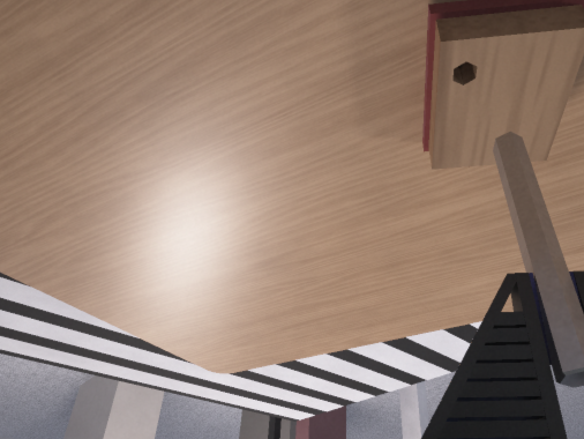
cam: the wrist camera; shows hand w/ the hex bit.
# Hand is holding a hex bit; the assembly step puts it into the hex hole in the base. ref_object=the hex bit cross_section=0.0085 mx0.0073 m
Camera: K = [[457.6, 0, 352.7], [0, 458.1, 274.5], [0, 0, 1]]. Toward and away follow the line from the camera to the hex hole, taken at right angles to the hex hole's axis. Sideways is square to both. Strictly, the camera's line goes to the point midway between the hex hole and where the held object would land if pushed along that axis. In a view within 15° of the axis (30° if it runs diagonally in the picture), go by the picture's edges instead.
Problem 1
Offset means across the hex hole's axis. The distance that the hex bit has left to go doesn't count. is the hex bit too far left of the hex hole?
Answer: no
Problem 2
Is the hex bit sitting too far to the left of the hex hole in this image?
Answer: No
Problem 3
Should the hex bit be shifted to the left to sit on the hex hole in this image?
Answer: Yes
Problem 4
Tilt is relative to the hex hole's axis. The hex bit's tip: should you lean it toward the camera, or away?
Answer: toward
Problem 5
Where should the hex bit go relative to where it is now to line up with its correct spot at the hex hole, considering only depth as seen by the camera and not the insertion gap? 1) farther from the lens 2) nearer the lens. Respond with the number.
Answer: 1
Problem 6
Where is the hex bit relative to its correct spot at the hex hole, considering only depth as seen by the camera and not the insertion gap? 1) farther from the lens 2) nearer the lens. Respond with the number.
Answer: 2
